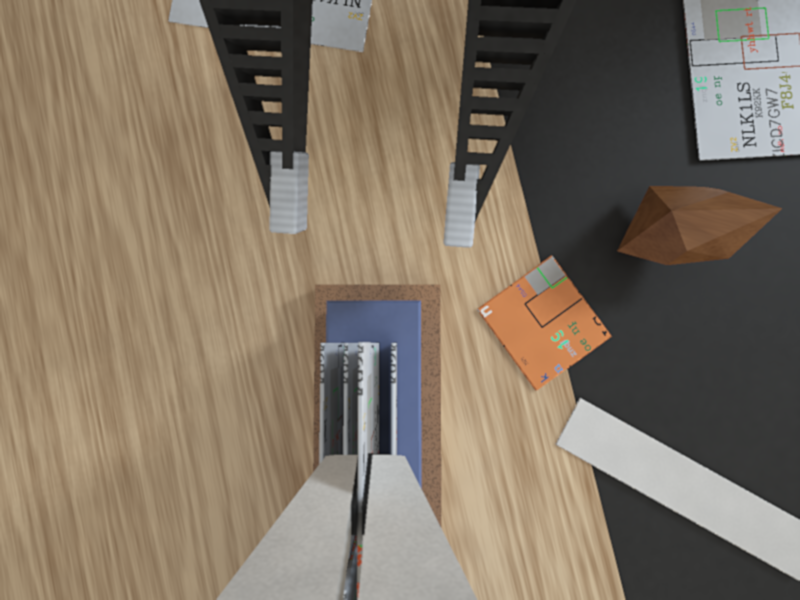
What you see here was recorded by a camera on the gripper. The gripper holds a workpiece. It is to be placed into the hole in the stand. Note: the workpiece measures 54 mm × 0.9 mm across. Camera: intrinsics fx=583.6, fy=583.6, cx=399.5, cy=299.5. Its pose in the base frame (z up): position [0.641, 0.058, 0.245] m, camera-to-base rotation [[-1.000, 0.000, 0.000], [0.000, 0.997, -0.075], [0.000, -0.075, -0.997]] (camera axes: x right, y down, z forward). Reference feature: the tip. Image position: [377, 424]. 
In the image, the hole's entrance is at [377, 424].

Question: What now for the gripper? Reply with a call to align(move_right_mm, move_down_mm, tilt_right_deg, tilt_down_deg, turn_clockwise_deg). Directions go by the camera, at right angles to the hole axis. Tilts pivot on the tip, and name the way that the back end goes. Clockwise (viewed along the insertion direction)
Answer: align(0.0, 0.0, 0, 0, 0)
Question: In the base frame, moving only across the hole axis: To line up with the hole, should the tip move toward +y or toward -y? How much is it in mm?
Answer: 0.0 mm
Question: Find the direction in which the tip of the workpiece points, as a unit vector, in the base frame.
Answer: [0.00, 0.00, -1.00]
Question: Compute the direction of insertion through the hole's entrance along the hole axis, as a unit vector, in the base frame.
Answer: [0.00, 0.00, -1.00]
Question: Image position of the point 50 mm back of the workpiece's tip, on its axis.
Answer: [369, 453]
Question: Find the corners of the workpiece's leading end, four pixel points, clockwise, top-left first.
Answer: [376, 347], [379, 347], [378, 504], [375, 504]
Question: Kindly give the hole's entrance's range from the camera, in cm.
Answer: 19.8 cm
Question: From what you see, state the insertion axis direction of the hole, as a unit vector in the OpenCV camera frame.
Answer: [0.00, 0.07, 1.00]
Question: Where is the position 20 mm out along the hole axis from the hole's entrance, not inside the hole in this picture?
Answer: [374, 434]
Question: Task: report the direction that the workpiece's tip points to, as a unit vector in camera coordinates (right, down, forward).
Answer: [0.00, 0.07, 1.00]
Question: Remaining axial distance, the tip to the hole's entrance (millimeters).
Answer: Unclear when looking along the axis: roughly 0 to 10 mm. A look from the side would settle it.
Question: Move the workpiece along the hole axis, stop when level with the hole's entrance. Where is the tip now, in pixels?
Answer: [377, 424]
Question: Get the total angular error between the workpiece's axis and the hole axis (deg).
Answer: 0°
